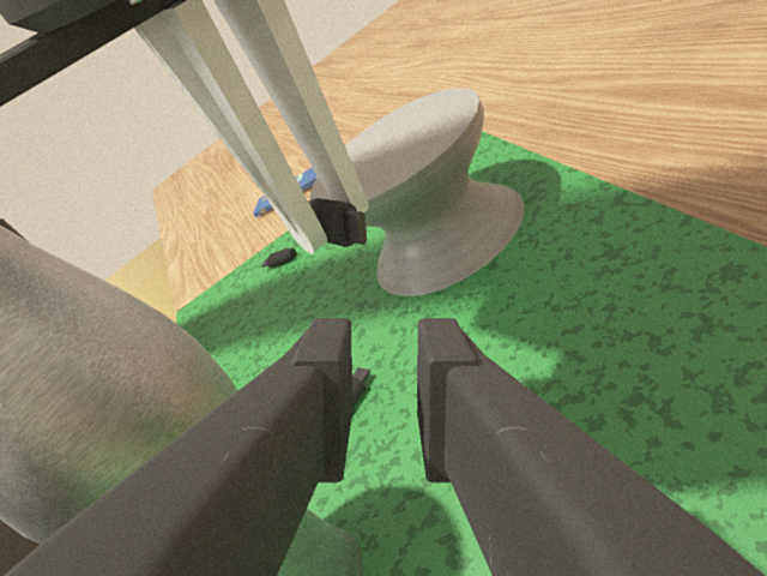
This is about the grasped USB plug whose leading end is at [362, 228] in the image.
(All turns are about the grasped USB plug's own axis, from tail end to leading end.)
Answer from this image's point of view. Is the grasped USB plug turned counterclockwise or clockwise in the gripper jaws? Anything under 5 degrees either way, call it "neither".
clockwise
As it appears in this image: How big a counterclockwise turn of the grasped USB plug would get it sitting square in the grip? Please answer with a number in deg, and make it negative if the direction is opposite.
27
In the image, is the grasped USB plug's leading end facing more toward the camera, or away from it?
toward
